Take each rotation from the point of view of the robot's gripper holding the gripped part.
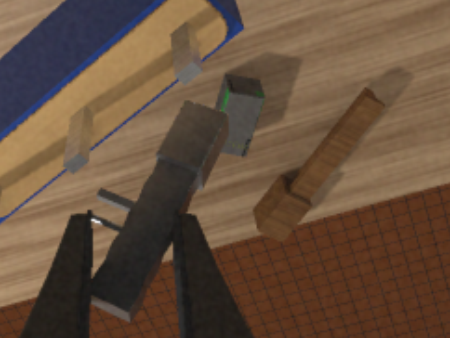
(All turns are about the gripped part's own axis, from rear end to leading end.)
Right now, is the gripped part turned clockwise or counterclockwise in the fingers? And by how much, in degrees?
7° counterclockwise
